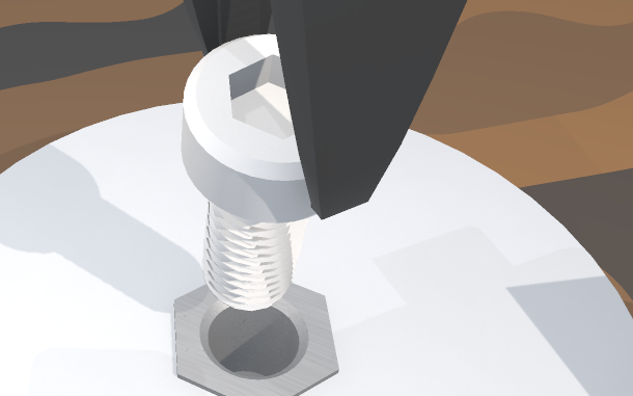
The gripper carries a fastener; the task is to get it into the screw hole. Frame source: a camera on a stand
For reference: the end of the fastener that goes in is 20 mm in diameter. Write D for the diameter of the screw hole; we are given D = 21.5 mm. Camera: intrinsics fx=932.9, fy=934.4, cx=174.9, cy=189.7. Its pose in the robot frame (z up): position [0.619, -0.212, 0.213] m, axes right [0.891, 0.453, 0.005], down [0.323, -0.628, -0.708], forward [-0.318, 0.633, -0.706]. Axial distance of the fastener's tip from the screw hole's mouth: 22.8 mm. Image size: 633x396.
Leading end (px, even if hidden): (247, 271)
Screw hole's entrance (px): (254, 333)
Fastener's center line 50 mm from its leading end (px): (272, 130)
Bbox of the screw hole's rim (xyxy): [208, 297, 300, 371]
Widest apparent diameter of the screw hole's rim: 92 px
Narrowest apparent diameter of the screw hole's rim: 74 px
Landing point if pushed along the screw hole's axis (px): (241, 334)
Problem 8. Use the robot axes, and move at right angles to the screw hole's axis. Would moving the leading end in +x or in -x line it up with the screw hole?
+x
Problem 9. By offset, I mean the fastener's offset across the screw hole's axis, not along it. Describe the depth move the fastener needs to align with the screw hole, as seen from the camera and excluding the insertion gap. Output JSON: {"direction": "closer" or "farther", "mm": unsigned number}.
{"direction": "farther", "mm": 1}
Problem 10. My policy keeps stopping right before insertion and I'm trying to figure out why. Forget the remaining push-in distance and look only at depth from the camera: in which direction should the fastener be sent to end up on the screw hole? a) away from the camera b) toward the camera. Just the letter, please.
a
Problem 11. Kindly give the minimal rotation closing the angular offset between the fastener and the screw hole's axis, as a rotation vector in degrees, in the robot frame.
[-10, -6, 0]
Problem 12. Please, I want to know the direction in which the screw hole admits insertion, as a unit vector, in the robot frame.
[0.00, 0.00, -1.00]
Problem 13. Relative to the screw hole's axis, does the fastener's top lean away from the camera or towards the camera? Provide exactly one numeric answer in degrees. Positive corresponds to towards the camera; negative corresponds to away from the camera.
+11
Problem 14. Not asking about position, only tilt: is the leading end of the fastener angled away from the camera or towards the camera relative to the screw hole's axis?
Away
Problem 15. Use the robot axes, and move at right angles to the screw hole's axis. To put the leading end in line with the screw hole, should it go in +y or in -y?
+y
